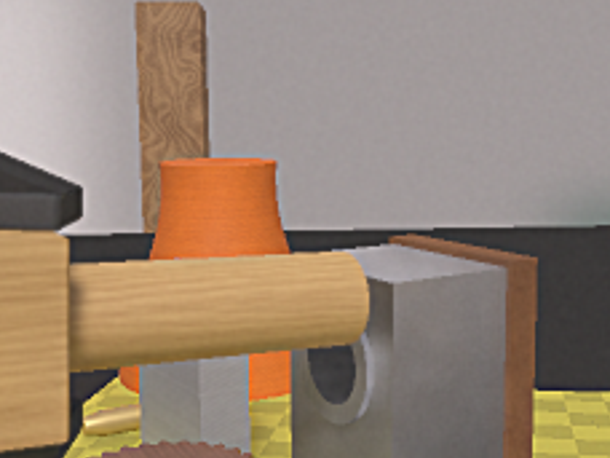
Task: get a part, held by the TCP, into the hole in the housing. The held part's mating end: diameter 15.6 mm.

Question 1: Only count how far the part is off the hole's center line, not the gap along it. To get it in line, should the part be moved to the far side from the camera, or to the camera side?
To the far side from the camera, 12.9 mm.
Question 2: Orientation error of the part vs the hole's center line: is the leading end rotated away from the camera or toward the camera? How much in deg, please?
Toward, 1 degree
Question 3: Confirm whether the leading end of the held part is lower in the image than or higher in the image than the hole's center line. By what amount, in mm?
Higher, 10.4 mm
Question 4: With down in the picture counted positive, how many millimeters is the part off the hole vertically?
-10.4 mm
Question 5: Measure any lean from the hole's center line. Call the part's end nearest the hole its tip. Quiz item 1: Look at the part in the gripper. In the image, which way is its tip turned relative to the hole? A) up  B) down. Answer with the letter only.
B
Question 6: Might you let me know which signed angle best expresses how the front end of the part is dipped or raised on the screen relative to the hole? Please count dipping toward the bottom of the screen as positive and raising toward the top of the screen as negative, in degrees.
+3°
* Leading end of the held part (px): (343, 297)
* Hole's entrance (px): (330, 361)
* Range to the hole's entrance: 18.6 cm
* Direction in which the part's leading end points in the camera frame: [0.86, -0.04, 0.50]
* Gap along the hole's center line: 3.4 mm
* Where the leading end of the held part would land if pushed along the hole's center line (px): (360, 295)
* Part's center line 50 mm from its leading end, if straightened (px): (51, 338)
